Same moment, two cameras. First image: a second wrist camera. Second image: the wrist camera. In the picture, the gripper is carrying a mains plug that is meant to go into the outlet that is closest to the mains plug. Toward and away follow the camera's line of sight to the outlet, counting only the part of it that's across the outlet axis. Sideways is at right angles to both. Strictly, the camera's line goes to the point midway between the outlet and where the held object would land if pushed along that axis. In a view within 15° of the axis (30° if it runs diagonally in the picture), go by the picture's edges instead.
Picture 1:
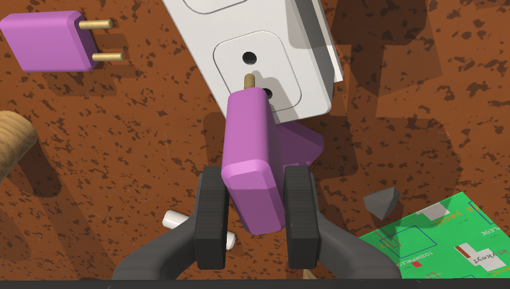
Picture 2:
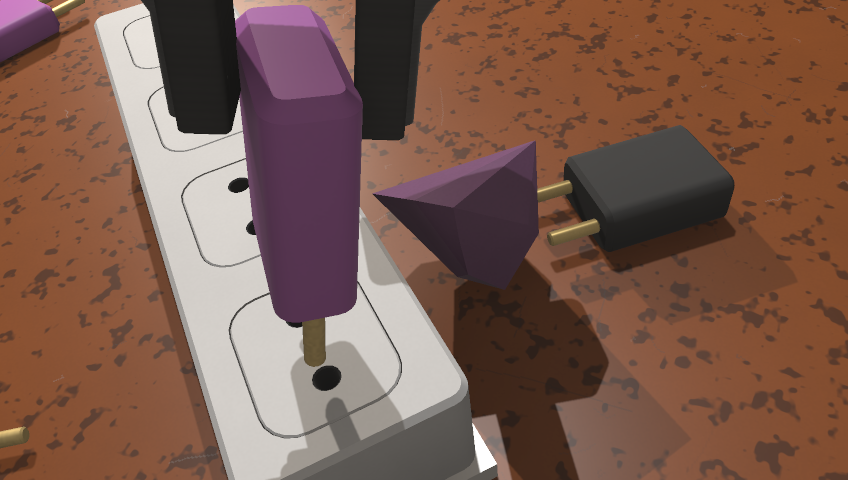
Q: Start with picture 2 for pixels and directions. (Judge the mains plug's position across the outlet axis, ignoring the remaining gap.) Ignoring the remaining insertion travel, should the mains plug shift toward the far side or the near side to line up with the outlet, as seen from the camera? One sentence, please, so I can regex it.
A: It should shift toward the far side.
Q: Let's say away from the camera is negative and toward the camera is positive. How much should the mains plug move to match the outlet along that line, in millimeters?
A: -3 mm
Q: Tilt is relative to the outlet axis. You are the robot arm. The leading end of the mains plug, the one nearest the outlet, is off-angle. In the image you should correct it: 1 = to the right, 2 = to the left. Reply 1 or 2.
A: 1
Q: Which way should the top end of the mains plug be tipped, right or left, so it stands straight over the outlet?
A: It should be tipped left.
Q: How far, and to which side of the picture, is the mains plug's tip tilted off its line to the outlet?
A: 11° to the left
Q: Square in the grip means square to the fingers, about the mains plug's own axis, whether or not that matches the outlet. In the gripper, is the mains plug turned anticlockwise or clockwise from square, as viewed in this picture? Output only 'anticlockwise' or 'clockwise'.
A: anticlockwise
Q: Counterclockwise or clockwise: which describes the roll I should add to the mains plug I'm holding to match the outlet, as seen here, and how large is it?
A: Counterclockwise, 7°.
